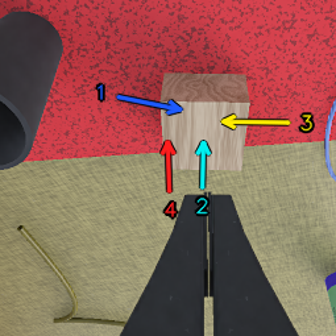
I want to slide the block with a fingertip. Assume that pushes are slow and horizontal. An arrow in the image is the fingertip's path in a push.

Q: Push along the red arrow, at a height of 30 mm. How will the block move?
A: It slides, and turns clockwise by about 25° (seen from above).
